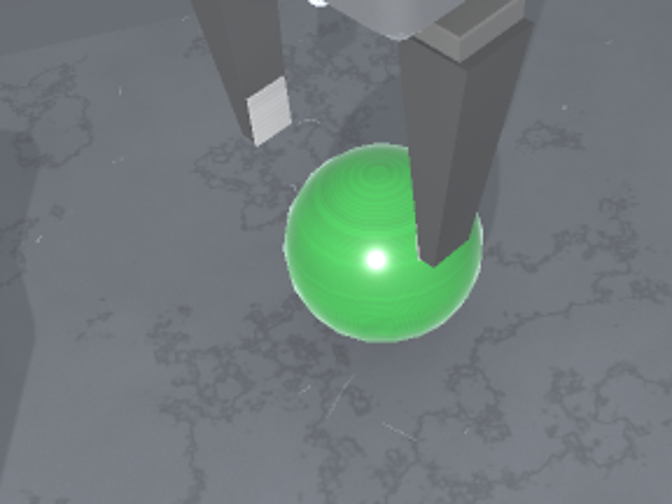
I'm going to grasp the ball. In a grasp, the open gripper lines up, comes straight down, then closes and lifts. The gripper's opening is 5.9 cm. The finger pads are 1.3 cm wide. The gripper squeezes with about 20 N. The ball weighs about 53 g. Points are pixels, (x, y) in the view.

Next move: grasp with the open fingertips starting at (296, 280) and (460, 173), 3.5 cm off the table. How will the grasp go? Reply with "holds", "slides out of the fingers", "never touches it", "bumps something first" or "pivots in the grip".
holds
